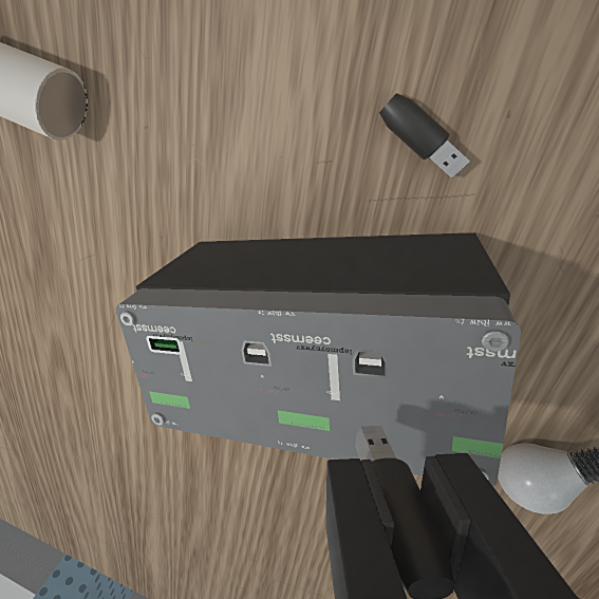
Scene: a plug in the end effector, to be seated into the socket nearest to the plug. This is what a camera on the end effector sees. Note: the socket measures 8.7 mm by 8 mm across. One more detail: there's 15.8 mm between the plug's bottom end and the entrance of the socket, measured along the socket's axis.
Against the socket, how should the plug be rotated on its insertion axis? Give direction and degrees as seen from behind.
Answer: Anticlockwise 4°
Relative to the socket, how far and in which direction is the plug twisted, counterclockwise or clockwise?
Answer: It's twisted 4° clockwise.
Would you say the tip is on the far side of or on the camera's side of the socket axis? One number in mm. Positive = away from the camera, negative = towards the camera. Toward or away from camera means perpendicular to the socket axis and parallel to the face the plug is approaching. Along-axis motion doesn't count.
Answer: 13
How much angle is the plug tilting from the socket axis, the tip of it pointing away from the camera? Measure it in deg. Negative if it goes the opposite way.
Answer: 2
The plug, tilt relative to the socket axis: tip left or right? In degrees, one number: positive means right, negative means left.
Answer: -21
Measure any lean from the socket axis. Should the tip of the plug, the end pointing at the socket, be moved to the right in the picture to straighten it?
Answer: Yes
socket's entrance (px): (369, 363)
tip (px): (370, 435)
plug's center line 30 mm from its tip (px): (414, 547)
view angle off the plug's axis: 48°
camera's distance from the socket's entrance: 12.2 cm
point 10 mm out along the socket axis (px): (367, 384)
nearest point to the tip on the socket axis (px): (365, 398)
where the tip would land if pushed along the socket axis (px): (373, 397)
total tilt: 21°
